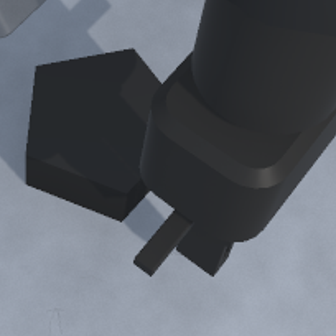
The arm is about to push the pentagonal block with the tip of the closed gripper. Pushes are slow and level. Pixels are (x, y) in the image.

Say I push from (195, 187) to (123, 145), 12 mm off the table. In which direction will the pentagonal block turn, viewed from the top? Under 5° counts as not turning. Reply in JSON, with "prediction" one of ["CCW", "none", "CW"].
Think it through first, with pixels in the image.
In the image, it goes mostly left.
The center of mass is at (100, 130).
The push's line passes through the center of mass.
Pushing left, through the center of mass, slides it with almost no turn.
Answer: {"prediction": "none"}
